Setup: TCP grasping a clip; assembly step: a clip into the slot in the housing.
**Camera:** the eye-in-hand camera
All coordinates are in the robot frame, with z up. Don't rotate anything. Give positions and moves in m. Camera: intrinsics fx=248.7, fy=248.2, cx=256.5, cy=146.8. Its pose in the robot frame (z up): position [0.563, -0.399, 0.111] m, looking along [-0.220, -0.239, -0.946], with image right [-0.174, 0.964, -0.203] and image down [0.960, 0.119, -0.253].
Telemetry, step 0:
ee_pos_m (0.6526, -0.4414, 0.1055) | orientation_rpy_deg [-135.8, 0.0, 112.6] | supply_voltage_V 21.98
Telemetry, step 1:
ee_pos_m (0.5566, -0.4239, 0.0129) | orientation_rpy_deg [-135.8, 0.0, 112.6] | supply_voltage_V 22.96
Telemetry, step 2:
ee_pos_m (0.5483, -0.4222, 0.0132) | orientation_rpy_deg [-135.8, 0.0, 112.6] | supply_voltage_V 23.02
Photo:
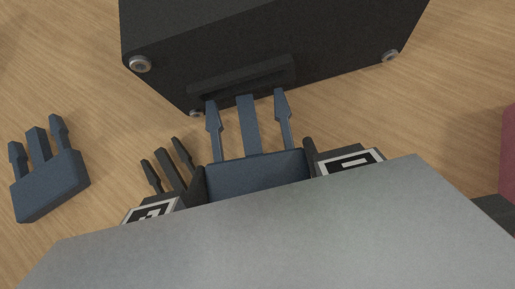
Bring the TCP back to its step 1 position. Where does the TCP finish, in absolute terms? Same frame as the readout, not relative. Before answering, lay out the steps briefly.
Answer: Now at (0.5483, -0.4222, 0.0132)
Move by (0.0083, -0.0017, -0.0003)
x: 0.5483 + 0.0083 = 0.5566
y: -0.4222 - 0.0017 = -0.4239
z: 0.0132 - 0.0003 = 0.0129
So: (0.5566, -0.4239, 0.0129)
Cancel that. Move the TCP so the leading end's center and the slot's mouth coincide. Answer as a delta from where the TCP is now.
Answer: (-0.0027, -0.0002, 0.0035)
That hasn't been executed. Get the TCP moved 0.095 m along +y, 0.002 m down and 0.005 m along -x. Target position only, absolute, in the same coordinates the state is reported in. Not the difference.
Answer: (0.5433, -0.3272, 0.0112)
